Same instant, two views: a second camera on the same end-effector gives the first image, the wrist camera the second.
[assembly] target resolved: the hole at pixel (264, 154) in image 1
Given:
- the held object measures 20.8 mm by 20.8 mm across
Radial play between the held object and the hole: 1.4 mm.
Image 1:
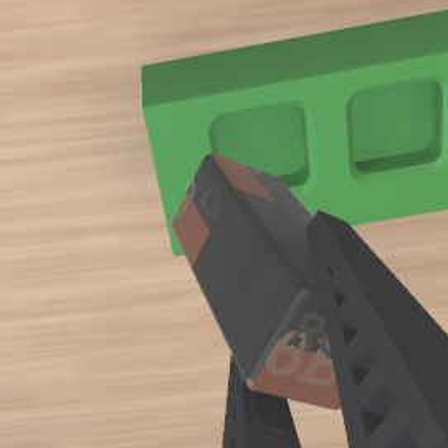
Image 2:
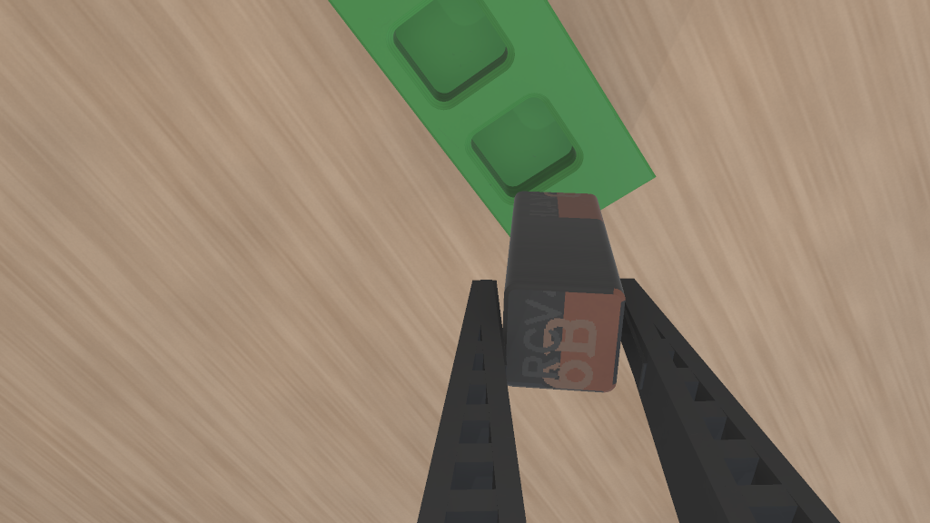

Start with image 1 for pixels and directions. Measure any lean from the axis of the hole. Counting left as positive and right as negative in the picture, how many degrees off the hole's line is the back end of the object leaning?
-10.4°

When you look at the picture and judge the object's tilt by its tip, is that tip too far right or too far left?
The tip is too far left.

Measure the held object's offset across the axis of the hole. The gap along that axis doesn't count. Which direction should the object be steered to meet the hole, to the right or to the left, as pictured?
It should be steered to the right.

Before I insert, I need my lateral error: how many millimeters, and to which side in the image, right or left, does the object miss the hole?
12.3 mm, left

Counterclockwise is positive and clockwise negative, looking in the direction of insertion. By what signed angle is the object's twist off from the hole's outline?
-35.5°
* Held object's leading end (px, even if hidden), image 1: (226, 203)
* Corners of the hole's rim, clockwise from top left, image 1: (213, 121), (305, 104), (312, 186), (226, 201)
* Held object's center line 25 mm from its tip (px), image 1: (260, 255)
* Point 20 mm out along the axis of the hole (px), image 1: (276, 189)
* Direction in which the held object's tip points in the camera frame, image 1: [-0.23, -0.47, 0.85]
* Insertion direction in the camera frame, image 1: [-0.05, -0.51, 0.86]
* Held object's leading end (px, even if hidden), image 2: (553, 230)
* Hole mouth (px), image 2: (524, 151)
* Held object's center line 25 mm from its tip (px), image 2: (556, 267)
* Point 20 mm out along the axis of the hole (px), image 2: (531, 180)
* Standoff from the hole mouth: 26.2 mm
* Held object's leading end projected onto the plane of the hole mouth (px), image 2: (542, 188)
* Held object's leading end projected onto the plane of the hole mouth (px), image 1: (216, 157)

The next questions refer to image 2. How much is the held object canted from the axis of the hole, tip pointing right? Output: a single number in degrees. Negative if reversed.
3.8

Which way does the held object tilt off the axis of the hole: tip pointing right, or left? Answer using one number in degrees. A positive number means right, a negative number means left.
3.8
